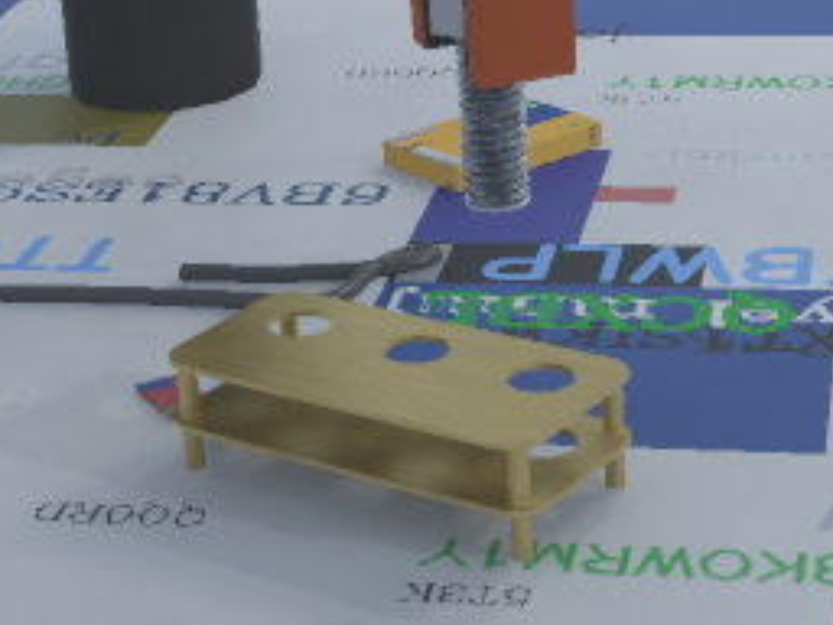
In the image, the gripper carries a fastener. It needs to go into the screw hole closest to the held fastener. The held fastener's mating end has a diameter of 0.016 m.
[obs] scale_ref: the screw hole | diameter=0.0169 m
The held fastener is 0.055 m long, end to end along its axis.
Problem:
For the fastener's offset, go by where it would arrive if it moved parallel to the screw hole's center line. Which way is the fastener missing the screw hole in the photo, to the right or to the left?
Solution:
It's missing it to the left.
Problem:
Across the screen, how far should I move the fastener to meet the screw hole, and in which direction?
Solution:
8 mm to the right
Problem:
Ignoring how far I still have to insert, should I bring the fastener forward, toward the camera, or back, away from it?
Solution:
I should bring it forward.
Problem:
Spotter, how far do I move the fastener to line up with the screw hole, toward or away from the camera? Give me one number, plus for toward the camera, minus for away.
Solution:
+4 mm
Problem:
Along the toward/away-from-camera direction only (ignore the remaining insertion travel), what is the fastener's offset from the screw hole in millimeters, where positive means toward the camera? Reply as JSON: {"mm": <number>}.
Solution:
{"mm": -4}
